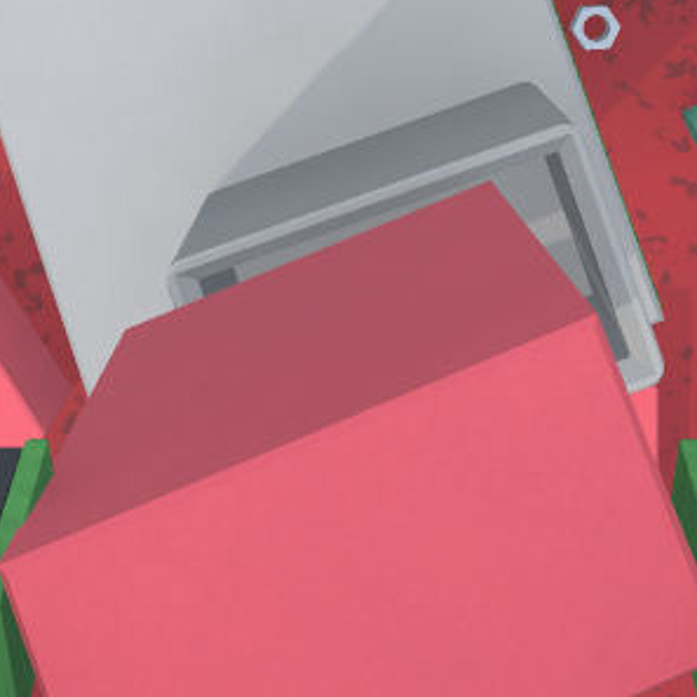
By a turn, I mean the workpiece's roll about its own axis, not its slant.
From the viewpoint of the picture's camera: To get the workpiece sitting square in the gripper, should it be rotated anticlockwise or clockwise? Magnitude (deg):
Clockwise, 21.3 deg
